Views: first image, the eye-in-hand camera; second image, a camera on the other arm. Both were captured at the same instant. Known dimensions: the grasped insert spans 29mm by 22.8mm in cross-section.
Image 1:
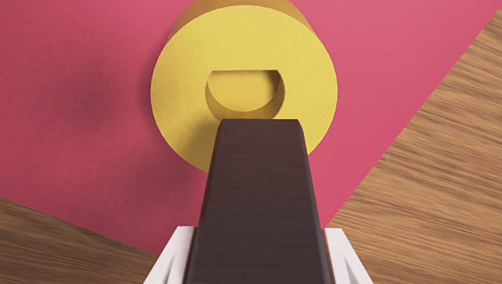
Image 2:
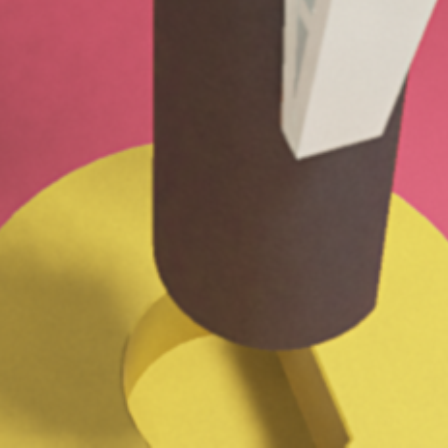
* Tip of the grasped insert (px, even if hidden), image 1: (260, 139)
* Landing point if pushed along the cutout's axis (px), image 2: (253, 399)
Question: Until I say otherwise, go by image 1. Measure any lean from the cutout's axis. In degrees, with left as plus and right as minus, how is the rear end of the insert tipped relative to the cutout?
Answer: +3.7°
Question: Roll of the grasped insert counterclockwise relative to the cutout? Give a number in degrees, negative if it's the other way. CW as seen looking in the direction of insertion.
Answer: 0.0
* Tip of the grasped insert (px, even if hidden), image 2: (273, 250)
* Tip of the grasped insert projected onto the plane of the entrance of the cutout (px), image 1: (254, 94)
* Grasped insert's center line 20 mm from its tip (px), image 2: (280, 152)
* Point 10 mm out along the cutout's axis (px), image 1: (245, 104)
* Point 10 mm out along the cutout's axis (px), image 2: (248, 339)
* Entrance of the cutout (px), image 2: (244, 374)
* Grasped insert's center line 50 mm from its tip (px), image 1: (259, 241)
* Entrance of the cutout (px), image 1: (245, 94)
